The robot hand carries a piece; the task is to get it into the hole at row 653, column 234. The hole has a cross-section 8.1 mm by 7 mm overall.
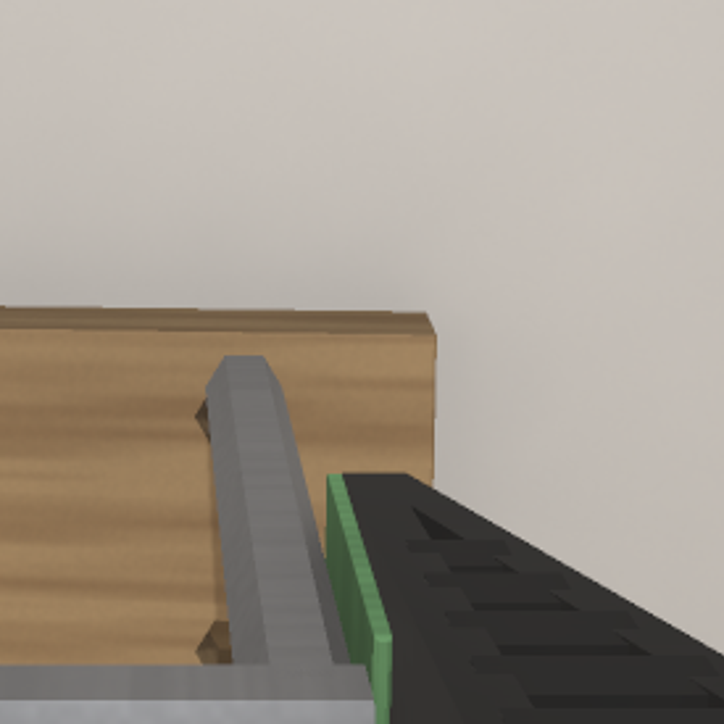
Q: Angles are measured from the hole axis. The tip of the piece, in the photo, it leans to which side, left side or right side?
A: left
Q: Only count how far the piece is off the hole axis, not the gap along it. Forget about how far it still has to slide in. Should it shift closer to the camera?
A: No
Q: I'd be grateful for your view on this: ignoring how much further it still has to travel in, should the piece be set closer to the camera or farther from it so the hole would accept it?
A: farther
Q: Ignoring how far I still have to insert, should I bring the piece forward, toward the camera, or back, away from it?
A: I should bring it back.
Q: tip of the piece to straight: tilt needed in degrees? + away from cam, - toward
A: +5.4°
